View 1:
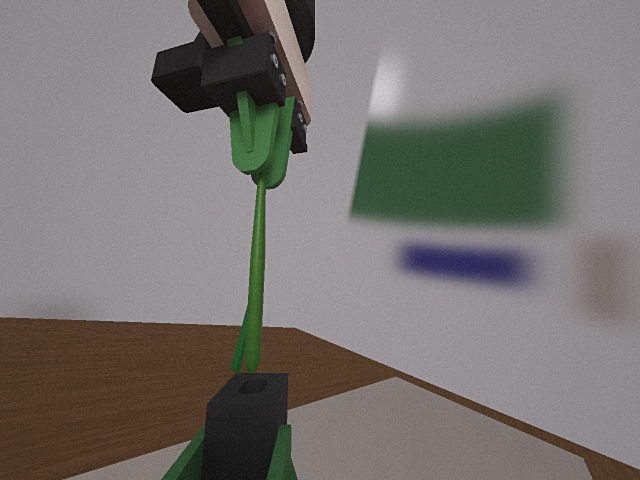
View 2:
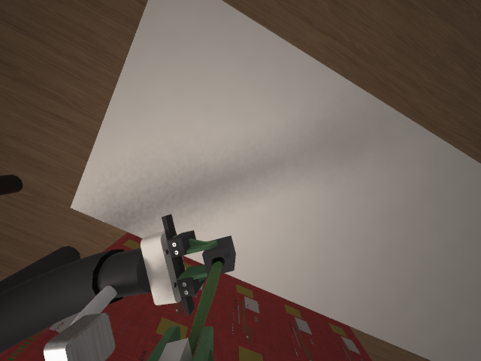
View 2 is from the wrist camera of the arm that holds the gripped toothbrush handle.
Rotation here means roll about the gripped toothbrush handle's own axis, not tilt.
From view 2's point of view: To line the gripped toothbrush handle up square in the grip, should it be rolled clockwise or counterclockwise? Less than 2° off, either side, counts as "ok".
Clockwise
